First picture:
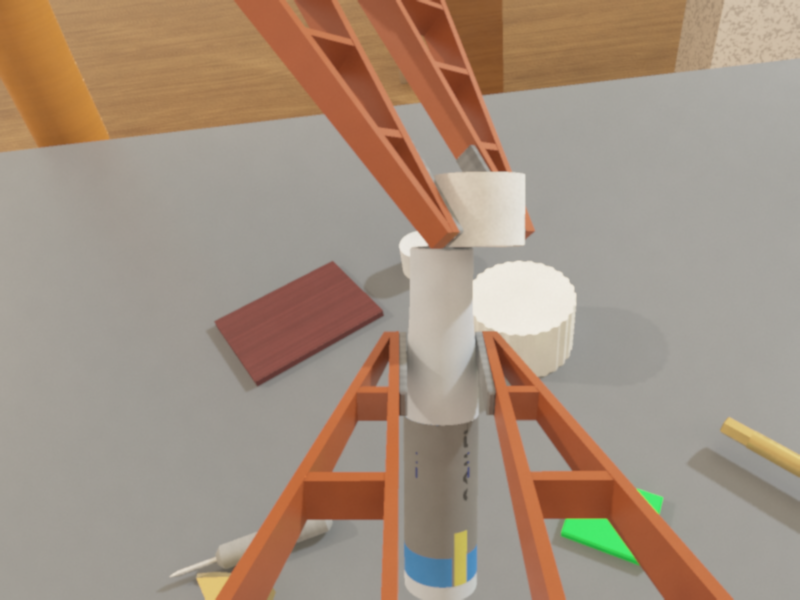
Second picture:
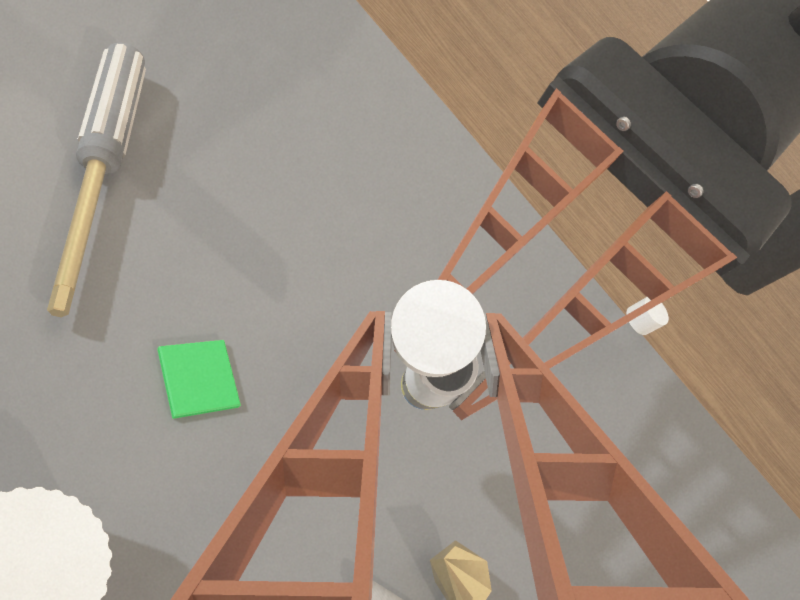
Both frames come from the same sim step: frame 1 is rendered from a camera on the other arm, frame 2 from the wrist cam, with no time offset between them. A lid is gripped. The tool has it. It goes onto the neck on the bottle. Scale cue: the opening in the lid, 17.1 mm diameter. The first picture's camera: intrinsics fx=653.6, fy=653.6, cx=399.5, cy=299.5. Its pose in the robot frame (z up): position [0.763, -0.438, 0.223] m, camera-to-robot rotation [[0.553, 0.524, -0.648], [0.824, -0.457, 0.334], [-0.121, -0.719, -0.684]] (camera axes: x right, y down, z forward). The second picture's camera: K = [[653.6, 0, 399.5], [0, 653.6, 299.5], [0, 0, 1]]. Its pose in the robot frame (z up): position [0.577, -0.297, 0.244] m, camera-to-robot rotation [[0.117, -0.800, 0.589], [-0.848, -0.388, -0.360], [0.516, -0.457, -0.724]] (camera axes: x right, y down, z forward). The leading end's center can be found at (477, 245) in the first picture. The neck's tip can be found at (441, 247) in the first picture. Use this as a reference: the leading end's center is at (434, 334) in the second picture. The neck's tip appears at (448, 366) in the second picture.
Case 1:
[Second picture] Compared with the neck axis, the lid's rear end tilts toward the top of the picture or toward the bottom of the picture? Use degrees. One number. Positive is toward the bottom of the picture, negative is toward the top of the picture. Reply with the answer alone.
+2
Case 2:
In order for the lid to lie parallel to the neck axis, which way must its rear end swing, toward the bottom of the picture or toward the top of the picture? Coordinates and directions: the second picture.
up
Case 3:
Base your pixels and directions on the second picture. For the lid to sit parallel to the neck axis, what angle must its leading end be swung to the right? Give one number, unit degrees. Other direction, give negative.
-1
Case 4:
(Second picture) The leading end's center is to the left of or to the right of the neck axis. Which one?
left
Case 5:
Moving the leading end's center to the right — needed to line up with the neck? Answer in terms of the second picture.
yes
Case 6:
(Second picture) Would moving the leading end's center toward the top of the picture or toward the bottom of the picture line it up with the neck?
down
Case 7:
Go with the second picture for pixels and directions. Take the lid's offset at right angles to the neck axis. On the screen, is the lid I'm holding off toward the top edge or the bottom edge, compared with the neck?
top
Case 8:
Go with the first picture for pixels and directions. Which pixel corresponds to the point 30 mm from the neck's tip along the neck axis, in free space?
(442, 117)
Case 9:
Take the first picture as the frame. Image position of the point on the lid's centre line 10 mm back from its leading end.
(477, 202)
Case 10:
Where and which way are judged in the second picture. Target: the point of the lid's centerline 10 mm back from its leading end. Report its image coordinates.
(436, 329)
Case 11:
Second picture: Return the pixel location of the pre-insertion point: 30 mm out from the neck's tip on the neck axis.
(463, 354)
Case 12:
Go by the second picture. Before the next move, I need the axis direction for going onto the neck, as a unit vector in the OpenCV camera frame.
[-0.03, 0.18, 0.98]
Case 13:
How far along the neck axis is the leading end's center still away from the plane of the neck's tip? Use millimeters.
0.5 mm
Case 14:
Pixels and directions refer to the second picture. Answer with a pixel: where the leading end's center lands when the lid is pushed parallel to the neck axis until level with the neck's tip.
(434, 334)
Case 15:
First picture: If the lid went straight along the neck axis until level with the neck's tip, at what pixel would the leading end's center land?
(477, 248)
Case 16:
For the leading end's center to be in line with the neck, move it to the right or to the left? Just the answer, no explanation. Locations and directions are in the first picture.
left
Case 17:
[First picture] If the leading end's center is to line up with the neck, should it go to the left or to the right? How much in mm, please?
8.4 mm left
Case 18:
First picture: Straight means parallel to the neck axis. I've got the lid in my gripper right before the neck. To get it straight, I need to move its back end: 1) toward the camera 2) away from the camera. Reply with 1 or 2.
1
